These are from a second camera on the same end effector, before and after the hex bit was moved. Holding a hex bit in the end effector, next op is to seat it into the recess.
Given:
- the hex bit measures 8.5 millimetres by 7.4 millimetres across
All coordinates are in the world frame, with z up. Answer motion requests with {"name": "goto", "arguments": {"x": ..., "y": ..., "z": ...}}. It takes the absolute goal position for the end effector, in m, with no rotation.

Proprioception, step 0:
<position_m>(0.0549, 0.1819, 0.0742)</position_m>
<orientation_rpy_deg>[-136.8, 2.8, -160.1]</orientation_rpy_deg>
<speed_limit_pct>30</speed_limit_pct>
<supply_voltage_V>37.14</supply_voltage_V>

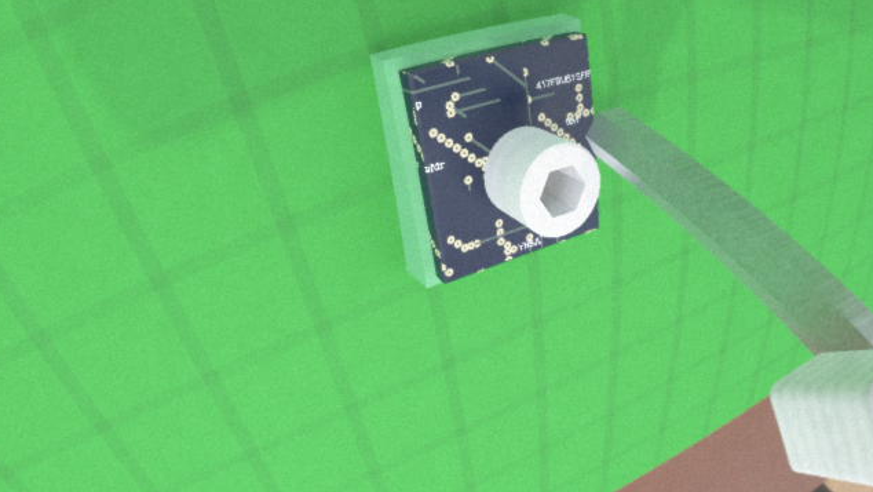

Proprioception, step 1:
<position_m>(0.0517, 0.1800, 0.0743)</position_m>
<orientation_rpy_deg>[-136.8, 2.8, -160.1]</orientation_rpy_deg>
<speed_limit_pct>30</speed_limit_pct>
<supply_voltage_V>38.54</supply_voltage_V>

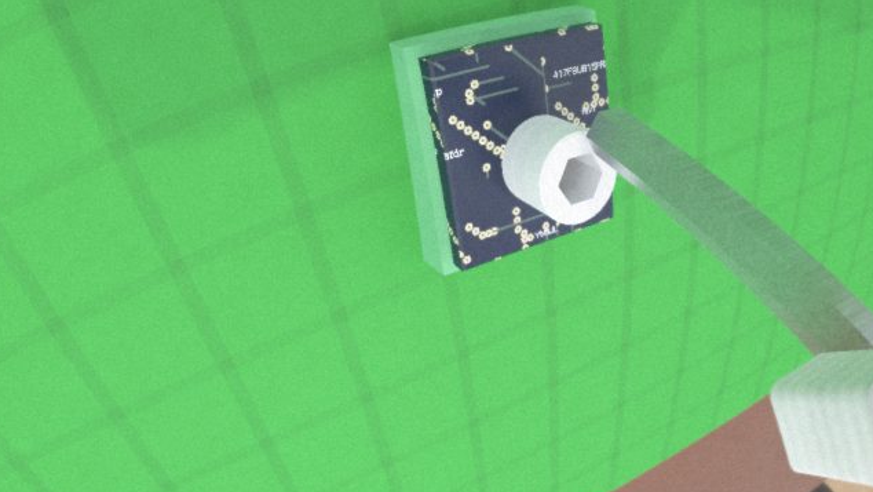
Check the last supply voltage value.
38.54 V
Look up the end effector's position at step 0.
(0.0549, 0.1819, 0.0742)
